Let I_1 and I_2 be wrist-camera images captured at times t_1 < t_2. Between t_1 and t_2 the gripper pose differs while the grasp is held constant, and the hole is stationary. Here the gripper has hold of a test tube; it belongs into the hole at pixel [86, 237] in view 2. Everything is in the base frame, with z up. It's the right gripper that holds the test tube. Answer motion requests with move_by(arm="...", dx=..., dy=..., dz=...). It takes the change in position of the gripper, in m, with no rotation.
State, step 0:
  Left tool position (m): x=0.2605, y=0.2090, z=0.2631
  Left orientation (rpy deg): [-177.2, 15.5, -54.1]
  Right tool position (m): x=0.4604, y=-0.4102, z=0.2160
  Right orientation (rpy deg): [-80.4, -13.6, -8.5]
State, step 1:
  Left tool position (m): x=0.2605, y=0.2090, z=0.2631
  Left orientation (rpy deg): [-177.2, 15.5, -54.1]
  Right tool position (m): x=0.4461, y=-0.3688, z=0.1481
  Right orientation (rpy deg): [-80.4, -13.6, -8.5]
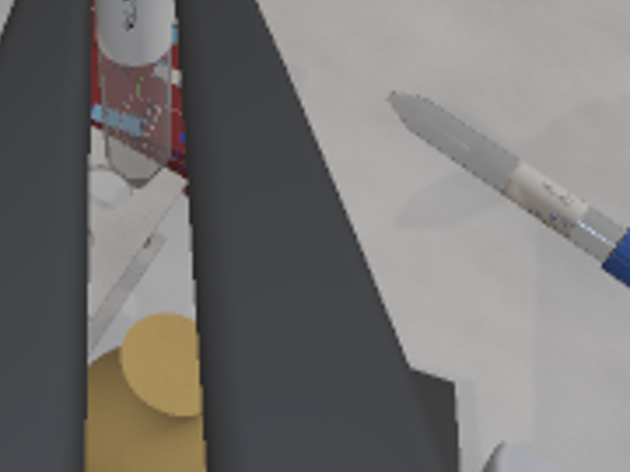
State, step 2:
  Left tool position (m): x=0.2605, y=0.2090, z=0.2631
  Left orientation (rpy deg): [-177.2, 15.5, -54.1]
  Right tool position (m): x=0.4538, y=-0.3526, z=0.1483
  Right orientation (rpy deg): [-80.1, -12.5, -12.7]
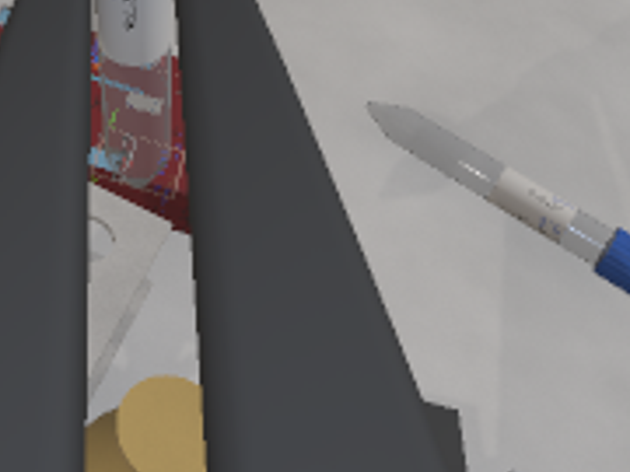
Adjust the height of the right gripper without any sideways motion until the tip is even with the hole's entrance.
move_by(arm="right", dx=0.0000, dy=0.0000, dz=-0.0344)
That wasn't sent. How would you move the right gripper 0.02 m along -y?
move_by(arm="right", dx=0.0000, dy=-0.0200, dz=0.0000)
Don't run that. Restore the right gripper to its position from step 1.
move_by(arm="right", dx=-0.0077, dy=-0.0162, dz=-0.0002)
